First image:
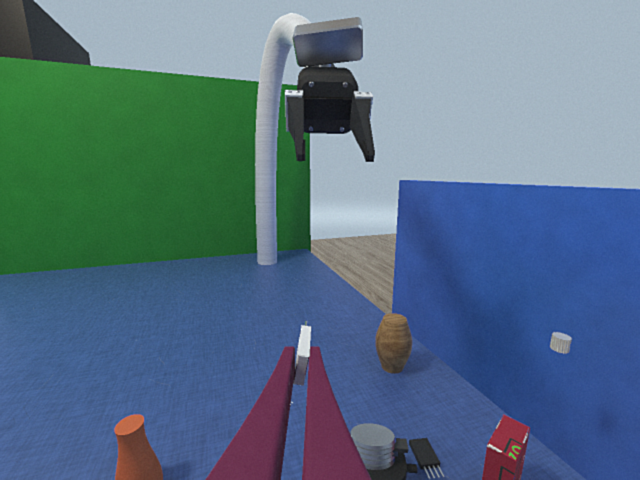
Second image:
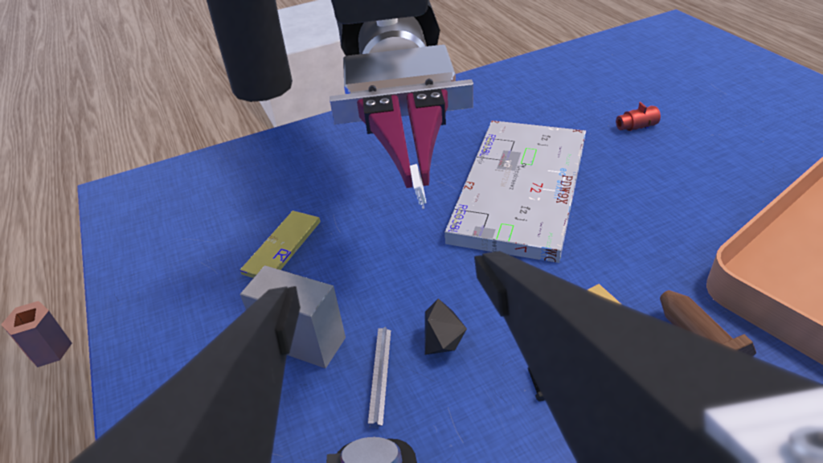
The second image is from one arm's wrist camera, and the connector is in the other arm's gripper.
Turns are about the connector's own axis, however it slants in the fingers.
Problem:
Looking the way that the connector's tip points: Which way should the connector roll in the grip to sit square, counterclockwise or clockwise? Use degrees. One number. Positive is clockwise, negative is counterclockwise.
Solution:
-10
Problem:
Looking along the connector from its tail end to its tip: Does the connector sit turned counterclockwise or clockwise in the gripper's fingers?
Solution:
Clockwise
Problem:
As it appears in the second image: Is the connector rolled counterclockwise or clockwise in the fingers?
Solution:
Counterclockwise
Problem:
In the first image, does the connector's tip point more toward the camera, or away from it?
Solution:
Away
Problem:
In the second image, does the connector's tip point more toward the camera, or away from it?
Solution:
Toward
